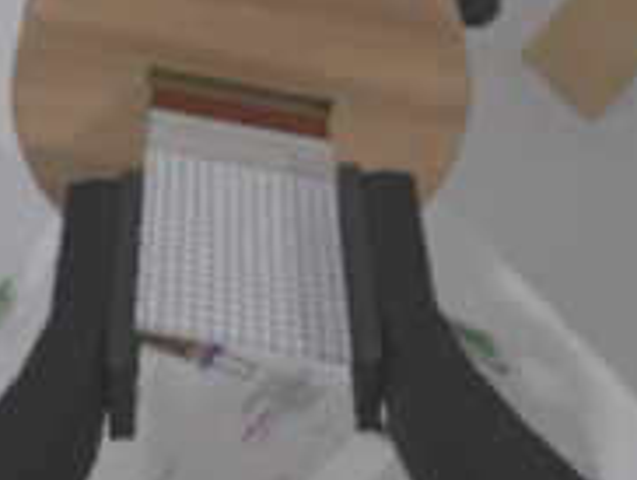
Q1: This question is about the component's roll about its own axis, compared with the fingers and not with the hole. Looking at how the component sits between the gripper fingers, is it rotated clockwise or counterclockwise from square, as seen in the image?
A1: Clockwise
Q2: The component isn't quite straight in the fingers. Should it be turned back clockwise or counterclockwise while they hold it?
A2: It should be turned back counterclockwise, 14.2 degrees.
